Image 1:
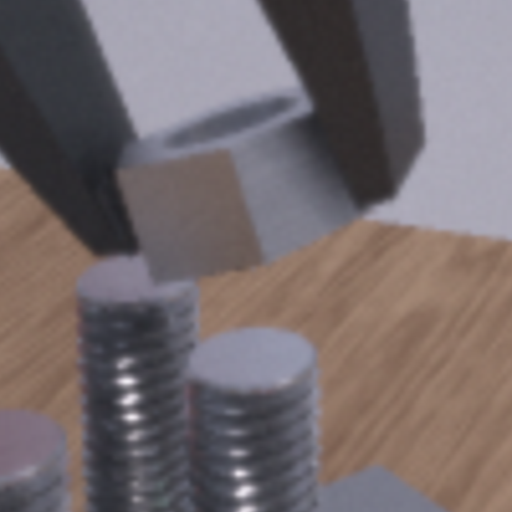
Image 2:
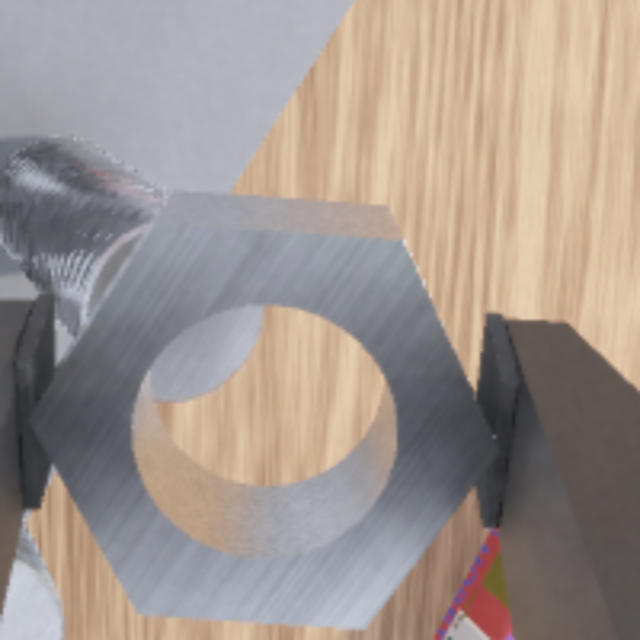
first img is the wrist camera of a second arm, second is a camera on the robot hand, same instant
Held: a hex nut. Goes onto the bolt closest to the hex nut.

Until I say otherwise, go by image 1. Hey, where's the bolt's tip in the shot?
[251, 355]
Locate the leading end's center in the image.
[265, 232]
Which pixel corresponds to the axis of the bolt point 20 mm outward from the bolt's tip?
[250, 250]
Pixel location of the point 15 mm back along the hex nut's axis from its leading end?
[239, 151]
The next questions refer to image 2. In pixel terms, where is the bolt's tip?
[176, 313]
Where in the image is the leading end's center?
[266, 376]
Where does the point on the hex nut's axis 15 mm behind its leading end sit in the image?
[265, 417]
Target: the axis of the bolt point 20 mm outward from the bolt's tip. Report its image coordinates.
[223, 357]
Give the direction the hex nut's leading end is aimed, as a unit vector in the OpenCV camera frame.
[-0.01, -0.37, 0.93]
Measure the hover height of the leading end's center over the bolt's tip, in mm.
24
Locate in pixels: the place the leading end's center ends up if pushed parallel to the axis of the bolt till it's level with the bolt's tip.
[205, 320]
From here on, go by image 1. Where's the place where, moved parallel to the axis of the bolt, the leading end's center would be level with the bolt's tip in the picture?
[267, 361]
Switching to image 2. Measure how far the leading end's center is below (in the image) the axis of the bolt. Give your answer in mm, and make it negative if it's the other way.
1
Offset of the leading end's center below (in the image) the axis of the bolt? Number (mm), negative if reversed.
1
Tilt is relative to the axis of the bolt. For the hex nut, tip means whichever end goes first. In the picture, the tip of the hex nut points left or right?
right
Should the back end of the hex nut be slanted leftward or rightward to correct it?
It should be slanted rightward.
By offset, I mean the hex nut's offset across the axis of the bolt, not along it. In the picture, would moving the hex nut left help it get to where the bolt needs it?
Yes
